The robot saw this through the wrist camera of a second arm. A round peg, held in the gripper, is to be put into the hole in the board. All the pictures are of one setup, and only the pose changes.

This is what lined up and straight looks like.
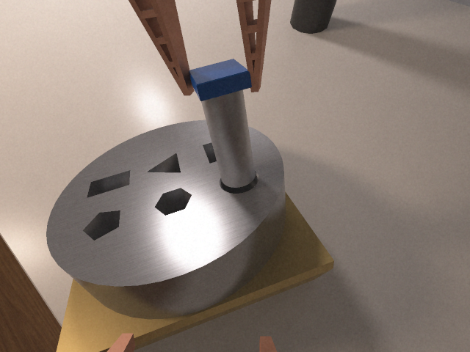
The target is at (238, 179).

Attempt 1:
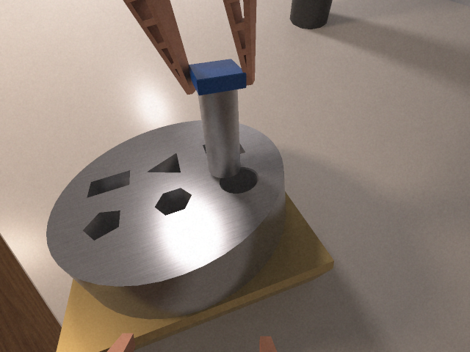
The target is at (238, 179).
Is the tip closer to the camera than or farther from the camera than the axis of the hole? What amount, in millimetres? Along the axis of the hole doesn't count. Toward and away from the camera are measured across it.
farther, 17.0 mm

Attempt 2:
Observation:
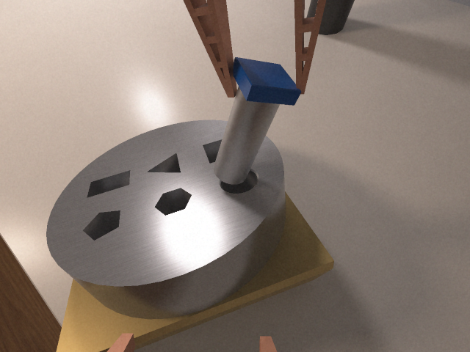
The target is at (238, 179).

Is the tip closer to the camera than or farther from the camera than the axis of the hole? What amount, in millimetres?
farther, 2.4 mm

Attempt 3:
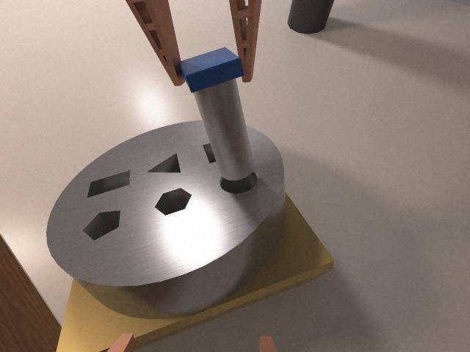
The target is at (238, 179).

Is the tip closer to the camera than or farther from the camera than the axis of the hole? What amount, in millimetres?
farther, 0.5 mm

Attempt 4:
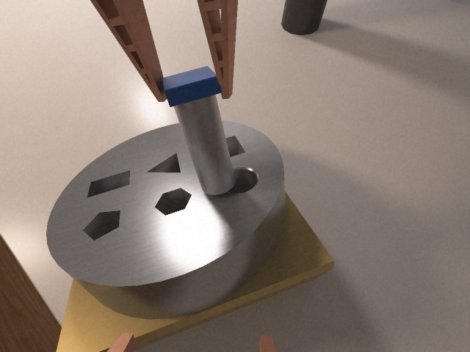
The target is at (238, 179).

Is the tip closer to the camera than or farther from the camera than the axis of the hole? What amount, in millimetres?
closer, 2.8 mm
